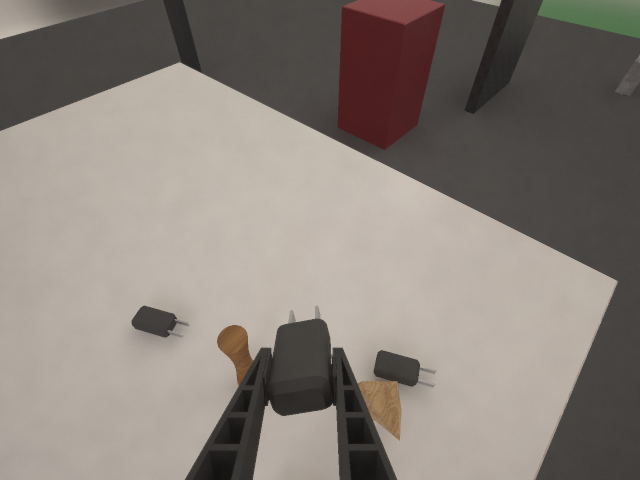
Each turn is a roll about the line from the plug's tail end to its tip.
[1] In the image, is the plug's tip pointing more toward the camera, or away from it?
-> away
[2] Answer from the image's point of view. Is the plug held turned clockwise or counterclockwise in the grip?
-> counterclockwise
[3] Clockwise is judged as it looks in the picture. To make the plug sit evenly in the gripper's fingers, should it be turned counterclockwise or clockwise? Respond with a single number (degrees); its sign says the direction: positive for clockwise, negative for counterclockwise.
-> +12
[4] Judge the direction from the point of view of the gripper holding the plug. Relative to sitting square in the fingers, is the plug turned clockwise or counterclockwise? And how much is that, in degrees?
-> 12° counterclockwise
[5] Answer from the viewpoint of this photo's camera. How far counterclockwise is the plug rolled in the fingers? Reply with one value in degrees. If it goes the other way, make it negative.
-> +12
